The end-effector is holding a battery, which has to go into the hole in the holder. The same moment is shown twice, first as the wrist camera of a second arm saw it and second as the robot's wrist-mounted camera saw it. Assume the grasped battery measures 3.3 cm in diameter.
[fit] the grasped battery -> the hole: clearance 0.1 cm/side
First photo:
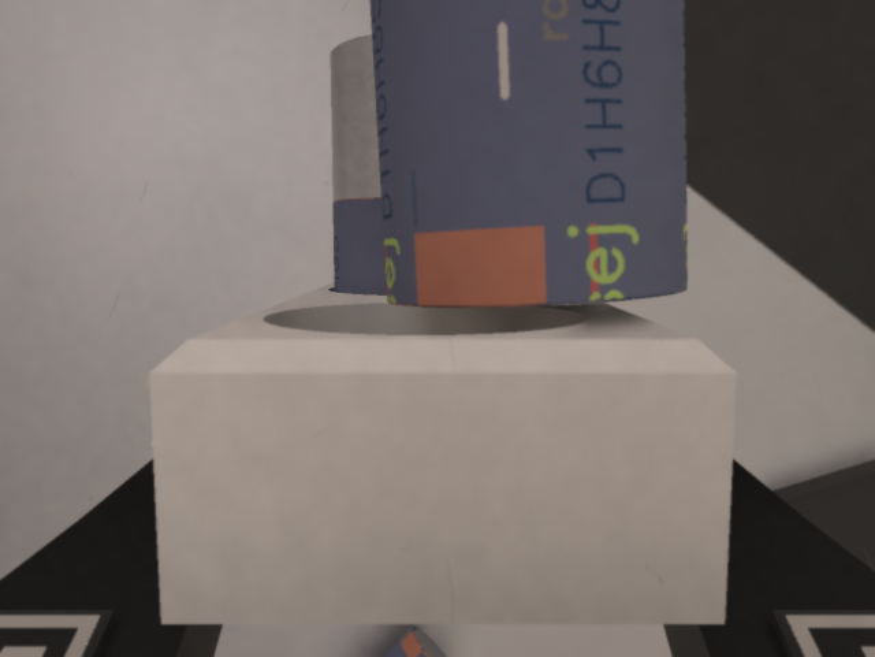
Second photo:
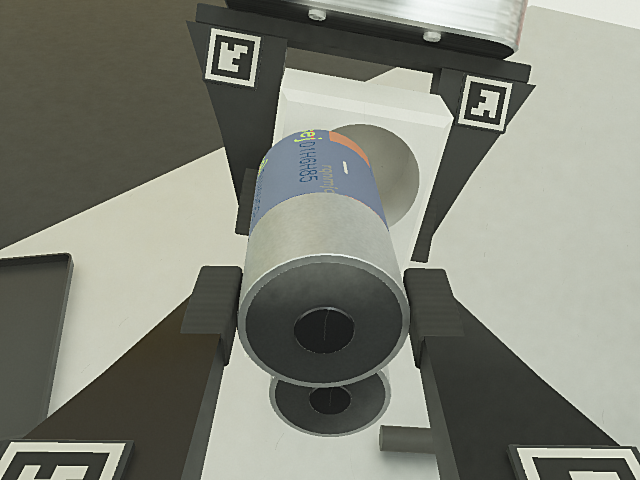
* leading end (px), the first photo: [533, 296]
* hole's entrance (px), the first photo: [425, 315]
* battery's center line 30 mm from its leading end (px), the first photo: [523, 18]
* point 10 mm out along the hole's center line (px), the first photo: [425, 223]
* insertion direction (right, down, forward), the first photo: [0.00, 0.99, 0.12]
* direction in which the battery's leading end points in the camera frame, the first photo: [0.05, 0.99, 0.11]
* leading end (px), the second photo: [315, 184]
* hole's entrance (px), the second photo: [358, 183]
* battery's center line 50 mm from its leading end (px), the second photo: [322, 292]
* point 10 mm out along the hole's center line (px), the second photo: [360, 198]
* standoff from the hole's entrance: 2.0 mm
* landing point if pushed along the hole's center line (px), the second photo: [315, 181]
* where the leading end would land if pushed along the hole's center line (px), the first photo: [533, 313]
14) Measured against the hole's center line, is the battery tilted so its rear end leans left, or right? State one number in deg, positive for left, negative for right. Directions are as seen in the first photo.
3
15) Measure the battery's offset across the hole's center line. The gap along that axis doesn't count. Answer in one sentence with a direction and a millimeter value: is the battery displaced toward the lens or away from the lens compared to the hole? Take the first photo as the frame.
It is displaced 2.3 mm away from the lens.
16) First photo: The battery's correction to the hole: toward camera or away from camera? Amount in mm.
Toward camera, 2.3 mm.
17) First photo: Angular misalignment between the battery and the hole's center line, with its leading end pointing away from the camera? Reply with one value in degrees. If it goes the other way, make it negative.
-1
